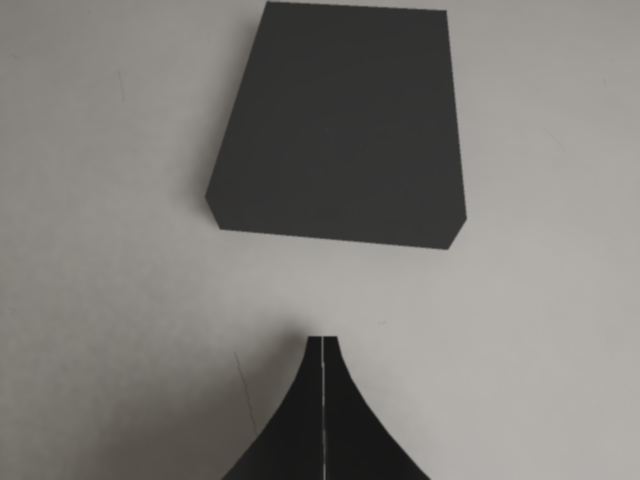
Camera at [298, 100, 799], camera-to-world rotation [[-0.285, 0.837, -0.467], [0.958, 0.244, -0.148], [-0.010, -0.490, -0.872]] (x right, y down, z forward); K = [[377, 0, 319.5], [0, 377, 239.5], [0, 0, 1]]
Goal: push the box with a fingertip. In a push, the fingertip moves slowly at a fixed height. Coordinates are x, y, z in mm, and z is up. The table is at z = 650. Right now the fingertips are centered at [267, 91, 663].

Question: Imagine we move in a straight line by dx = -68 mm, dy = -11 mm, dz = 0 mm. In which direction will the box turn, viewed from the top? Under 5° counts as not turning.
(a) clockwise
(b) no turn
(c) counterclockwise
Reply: b
